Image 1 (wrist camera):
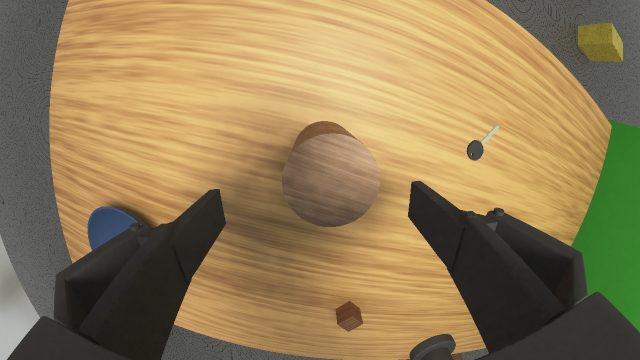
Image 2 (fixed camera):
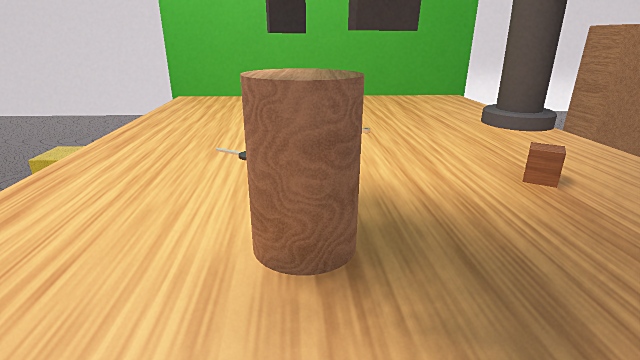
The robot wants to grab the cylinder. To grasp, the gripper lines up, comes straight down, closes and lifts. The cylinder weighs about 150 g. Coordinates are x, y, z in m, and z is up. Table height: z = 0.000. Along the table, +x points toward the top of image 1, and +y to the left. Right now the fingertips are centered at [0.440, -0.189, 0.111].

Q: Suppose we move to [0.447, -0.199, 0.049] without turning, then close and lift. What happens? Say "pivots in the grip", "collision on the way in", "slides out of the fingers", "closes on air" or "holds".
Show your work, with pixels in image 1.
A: Open fingertips: [261, 165] and [392, 160]
Their height above the table: 0.049 m
Way in: clear.
The fingers overlap it by 0.044 m from their tips.
Width at the pads: 0.057 m
Once gripped, the pads press on it head-on.
Weight: about 150 g
Center of mass: [327, 163], 0.002 m horizontally from the middle of where it's gripped
The pads can hold that.
Answer: holds

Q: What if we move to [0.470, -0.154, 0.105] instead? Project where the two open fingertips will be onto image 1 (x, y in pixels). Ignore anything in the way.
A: [167, 154] and [347, 142]

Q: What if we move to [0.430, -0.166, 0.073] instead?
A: [213, 198] and [356, 193]
